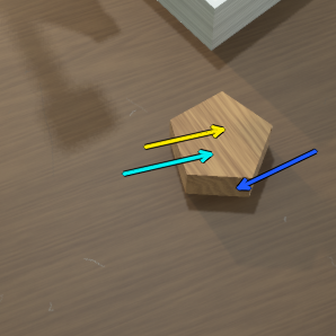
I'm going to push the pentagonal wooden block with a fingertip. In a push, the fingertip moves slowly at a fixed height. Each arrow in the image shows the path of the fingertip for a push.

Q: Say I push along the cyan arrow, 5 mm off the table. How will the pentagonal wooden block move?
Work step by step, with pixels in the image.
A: The push goes from (124, 173) to (210, 154).
In the image, it goes mostly right.
The center of mass is at (219, 147). Projected to the push's height, it's at (218, 153).
The push's line passes through the center of mass.
Pushing right, through the center of mass, slides it with almost no turn.
Answer: It slides along with almost no turn.
